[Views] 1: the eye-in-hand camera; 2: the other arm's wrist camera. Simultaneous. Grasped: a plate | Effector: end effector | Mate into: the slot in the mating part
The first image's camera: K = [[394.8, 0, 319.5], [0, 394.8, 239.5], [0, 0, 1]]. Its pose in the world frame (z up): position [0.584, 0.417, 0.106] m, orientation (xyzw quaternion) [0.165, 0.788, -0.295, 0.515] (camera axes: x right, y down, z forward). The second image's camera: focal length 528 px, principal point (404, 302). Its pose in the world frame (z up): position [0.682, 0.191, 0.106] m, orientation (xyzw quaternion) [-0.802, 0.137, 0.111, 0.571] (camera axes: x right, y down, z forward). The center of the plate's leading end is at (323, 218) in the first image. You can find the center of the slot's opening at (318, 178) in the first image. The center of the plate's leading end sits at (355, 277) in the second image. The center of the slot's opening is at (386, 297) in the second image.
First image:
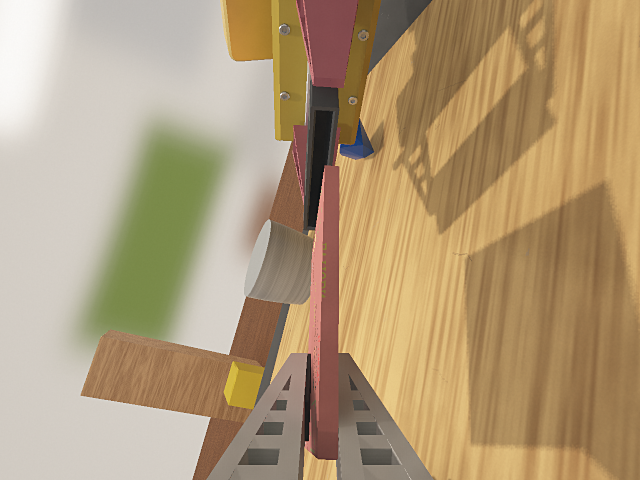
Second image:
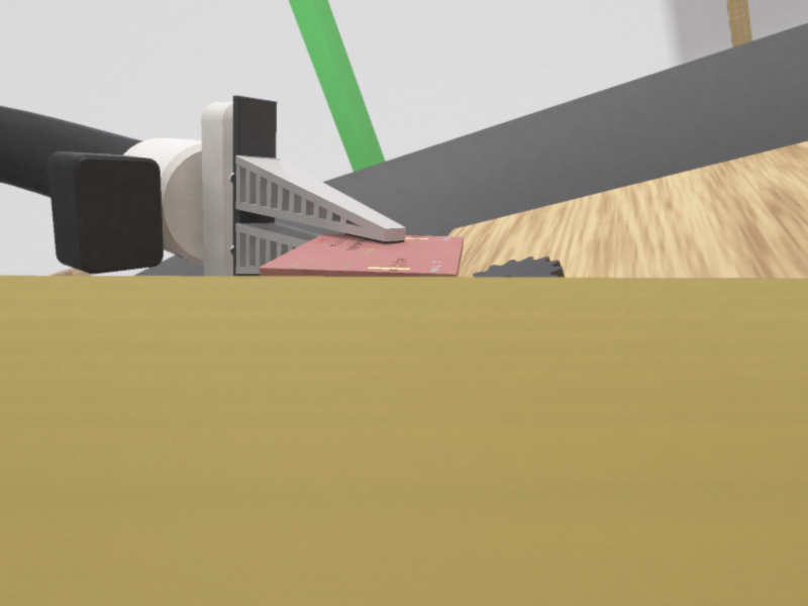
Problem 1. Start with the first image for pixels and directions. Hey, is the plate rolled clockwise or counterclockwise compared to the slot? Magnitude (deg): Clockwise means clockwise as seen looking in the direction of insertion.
0°
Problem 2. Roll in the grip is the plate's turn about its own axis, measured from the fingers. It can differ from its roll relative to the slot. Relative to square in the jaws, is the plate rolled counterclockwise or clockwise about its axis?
clockwise
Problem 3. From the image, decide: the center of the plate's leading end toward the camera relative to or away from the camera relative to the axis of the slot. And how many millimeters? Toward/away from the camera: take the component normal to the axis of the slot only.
7.4 mm toward
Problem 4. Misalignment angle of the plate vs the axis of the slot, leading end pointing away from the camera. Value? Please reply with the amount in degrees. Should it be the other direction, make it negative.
-12
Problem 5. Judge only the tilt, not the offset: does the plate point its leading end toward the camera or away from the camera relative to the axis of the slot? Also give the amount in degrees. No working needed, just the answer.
12° toward
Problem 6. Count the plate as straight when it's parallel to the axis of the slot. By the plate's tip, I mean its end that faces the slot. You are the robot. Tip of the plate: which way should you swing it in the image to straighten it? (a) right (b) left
b
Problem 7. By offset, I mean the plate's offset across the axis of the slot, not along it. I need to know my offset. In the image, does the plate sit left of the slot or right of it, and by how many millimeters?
Right of it, 1.5 mm
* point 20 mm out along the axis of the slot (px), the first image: (318, 219)
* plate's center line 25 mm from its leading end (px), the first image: (321, 294)
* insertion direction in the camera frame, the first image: [0.00, -0.79, 0.62]
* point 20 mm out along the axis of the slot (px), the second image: (383, 278)
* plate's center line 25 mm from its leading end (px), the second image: (372, 259)
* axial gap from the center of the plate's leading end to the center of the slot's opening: 26.1 mm
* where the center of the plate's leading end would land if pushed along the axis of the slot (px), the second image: (353, 302)
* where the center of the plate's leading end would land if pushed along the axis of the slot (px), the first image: (322, 163)
